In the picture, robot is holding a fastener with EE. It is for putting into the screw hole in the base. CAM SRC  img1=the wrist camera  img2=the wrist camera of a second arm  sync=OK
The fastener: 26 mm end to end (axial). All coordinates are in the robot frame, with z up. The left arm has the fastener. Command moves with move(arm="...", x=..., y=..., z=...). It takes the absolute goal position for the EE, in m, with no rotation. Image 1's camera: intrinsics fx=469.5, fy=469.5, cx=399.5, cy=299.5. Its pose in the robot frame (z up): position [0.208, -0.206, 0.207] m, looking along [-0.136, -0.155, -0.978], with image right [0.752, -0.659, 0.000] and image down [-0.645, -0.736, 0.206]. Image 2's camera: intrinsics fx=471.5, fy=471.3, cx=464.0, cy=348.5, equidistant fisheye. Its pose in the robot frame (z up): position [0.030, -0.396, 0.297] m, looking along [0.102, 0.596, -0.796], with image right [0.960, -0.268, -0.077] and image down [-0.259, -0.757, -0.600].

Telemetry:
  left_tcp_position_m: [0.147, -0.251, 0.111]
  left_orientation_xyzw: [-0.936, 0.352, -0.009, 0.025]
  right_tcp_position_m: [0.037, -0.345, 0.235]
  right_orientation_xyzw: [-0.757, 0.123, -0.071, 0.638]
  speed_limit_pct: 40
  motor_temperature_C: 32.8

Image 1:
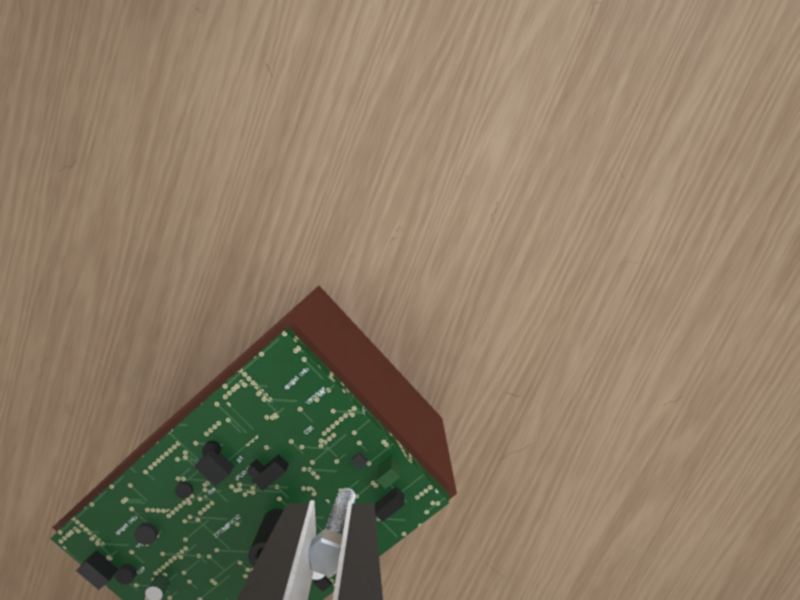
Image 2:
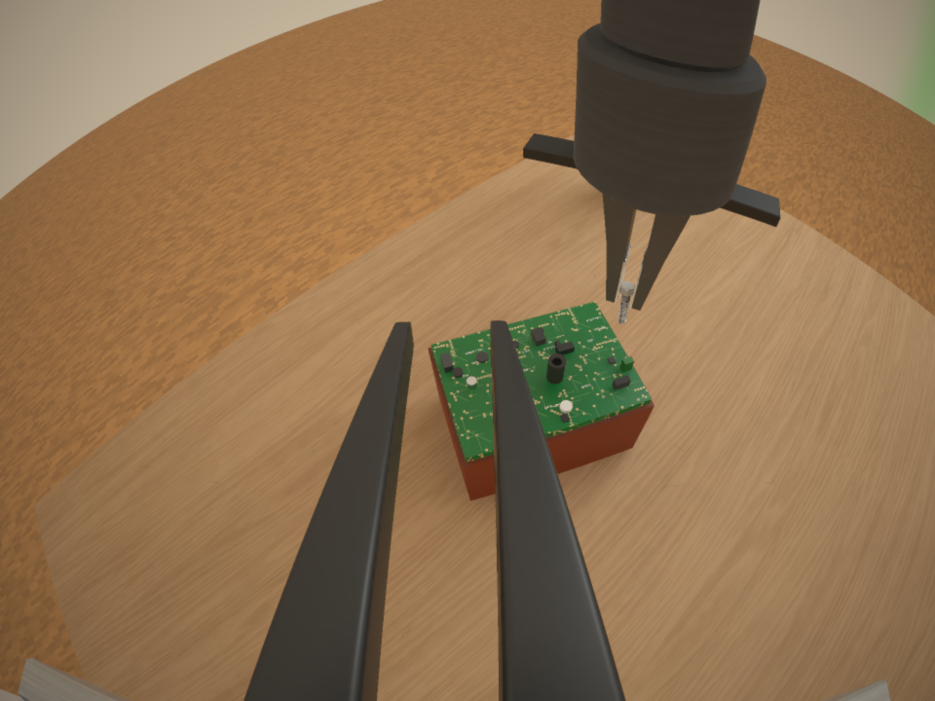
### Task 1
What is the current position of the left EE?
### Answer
[0.147, -0.251, 0.111]
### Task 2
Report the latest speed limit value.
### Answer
40%
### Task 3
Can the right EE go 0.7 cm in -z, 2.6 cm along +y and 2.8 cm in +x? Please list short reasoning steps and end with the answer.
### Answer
Now at [0.037, -0.345, 0.235]
Move by [0.028, 0.026, -0.007]
x: 0.037 + 0.028 = 0.065
y: -0.345 + 0.026 = -0.319
z: 0.235 - 0.007 = 0.228
=> move(arm="right", x=0.065, y=-0.319, z=0.228)
